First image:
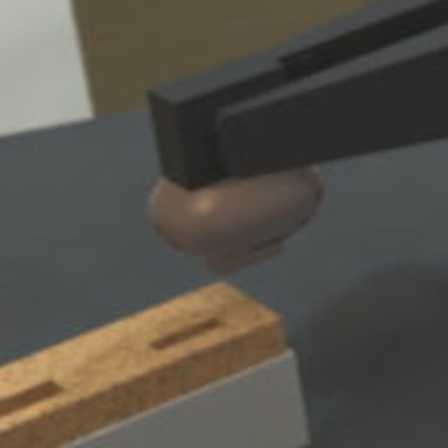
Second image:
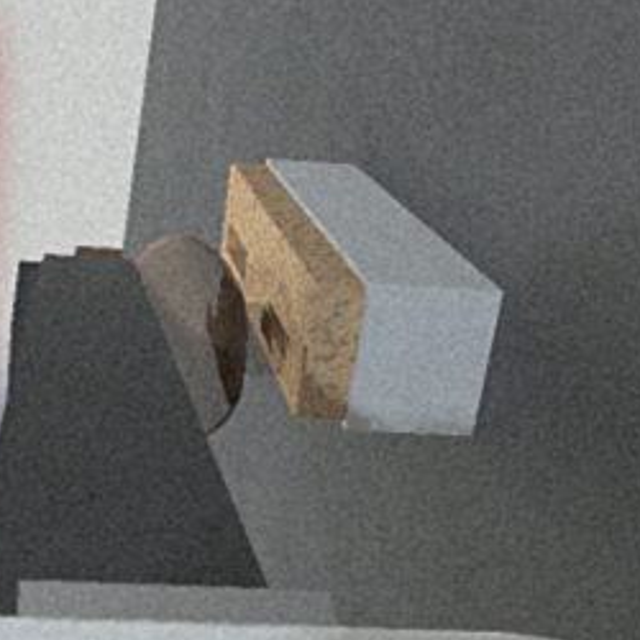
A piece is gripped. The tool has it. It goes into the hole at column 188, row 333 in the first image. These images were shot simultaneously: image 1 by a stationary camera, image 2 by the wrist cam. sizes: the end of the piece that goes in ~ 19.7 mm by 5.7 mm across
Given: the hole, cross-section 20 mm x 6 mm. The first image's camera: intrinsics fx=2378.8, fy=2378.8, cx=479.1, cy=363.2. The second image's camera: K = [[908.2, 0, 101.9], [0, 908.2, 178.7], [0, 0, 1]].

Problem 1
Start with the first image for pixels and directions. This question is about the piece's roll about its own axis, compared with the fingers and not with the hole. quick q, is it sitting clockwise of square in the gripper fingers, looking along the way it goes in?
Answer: no

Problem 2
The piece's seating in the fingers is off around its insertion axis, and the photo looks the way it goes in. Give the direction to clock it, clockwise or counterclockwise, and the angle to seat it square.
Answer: clockwise, 5.4°

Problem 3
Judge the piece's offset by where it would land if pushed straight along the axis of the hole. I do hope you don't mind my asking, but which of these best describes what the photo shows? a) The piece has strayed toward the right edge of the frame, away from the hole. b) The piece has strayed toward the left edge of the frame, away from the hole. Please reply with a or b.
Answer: a

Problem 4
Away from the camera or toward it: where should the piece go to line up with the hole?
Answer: Toward it
